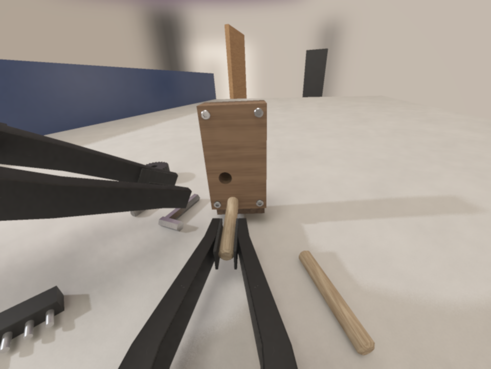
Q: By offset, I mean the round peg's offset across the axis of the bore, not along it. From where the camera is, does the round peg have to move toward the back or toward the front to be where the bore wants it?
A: front

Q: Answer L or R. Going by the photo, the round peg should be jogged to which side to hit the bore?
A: L

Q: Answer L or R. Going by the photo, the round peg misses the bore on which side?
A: R

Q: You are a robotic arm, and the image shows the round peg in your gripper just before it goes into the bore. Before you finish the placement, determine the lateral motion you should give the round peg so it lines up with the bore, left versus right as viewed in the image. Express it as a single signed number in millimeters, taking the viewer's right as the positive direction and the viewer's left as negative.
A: -9.1 mm
